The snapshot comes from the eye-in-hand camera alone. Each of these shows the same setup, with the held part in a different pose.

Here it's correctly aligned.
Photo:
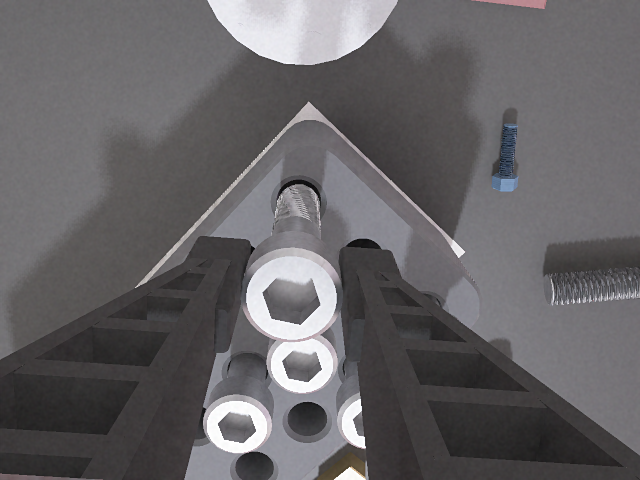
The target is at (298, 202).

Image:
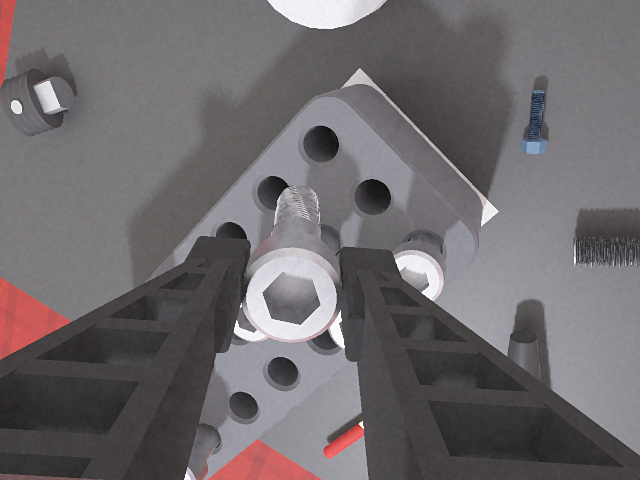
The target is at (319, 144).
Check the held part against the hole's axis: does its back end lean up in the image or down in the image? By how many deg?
0°
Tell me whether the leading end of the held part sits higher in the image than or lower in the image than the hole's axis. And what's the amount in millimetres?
lower, 10 mm
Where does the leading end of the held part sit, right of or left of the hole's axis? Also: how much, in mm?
right, 6 mm
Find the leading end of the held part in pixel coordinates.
(298, 204)

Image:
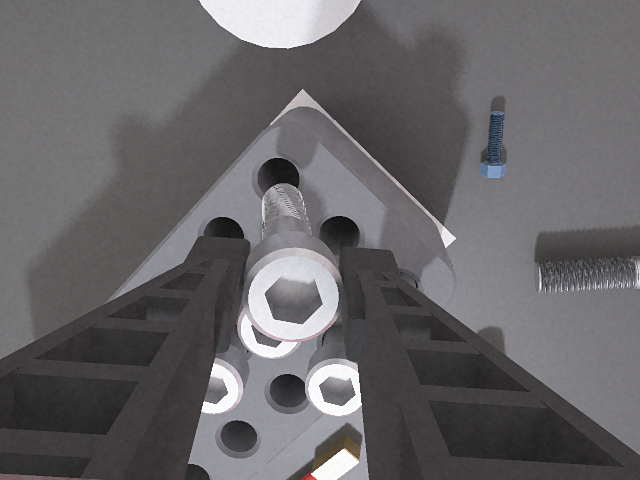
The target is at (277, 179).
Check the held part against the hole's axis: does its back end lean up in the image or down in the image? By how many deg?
down, 1°
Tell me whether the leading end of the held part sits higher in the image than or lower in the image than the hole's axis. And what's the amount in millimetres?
lower, 4 mm
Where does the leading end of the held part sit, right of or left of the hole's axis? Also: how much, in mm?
right, 3 mm
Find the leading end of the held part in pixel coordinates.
(283, 203)

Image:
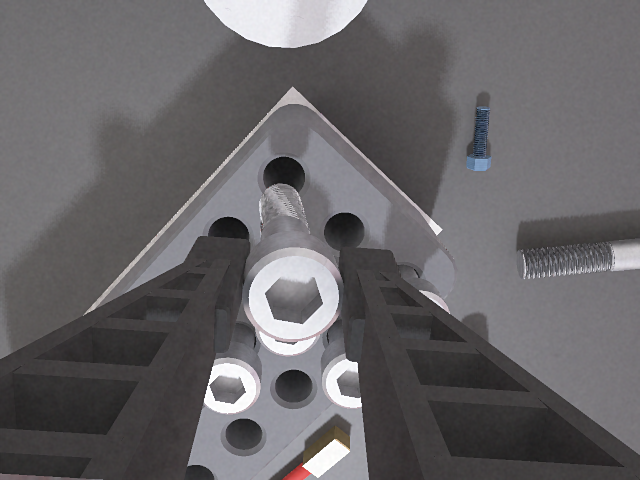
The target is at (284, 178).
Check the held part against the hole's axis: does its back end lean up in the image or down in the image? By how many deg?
0°
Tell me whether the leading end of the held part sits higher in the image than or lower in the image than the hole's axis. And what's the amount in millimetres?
lower, 4 mm
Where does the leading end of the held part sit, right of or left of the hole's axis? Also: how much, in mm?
left, 1 mm
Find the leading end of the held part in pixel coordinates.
(280, 203)
